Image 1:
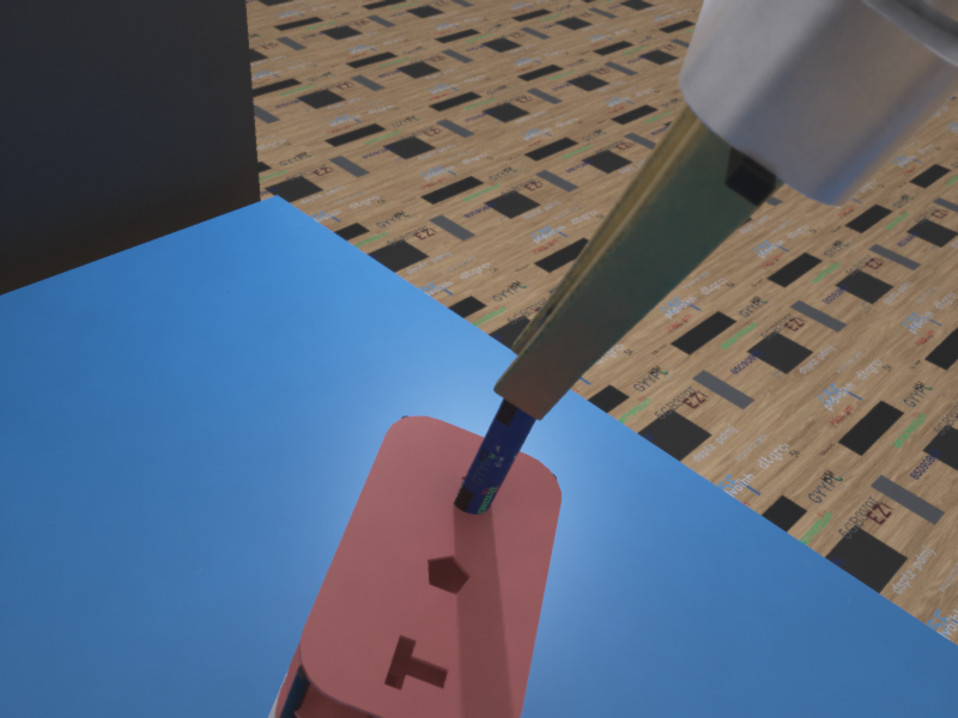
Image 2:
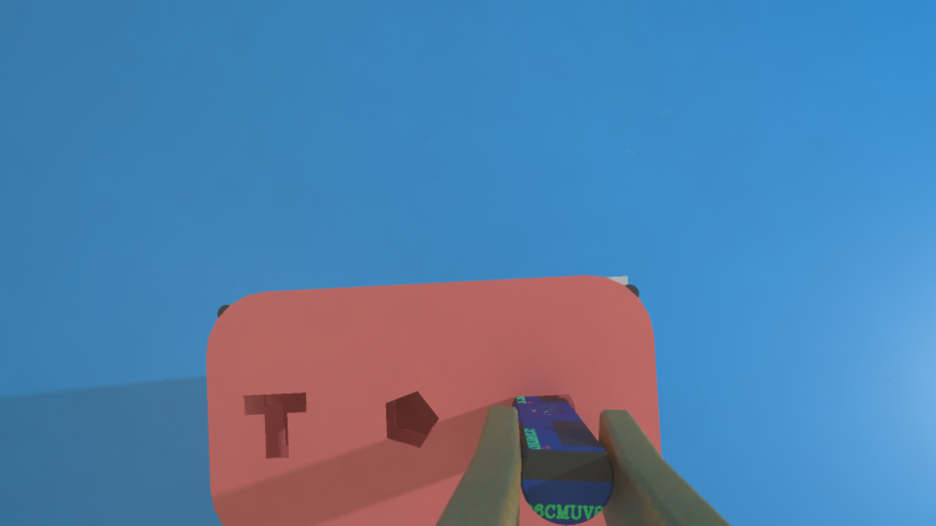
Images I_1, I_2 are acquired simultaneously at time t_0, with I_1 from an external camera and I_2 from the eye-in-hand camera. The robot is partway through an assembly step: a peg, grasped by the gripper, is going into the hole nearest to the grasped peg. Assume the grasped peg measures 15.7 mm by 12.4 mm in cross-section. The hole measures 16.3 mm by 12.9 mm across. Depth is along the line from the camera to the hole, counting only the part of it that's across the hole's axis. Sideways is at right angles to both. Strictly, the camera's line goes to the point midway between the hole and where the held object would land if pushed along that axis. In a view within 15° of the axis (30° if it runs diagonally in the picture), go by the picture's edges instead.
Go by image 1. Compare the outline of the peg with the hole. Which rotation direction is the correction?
Counterclockwise
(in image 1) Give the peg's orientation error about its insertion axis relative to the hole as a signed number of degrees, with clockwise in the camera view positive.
5°
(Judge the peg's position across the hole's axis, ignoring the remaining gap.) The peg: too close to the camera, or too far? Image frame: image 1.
Too close
